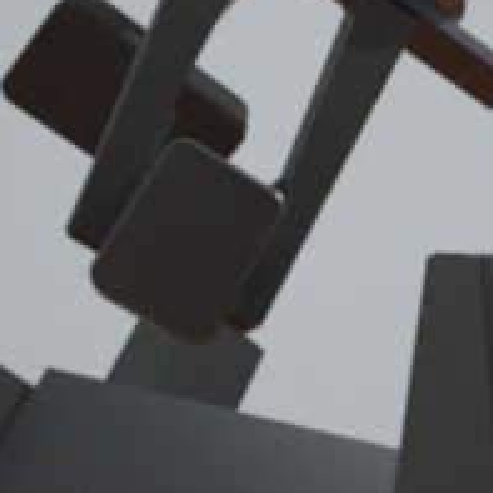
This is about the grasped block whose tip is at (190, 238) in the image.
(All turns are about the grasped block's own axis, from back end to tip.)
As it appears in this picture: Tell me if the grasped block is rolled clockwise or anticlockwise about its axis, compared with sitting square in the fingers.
clockwise
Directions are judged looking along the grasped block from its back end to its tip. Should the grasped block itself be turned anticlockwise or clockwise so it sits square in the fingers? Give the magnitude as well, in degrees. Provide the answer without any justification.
clockwise, 2 degrees
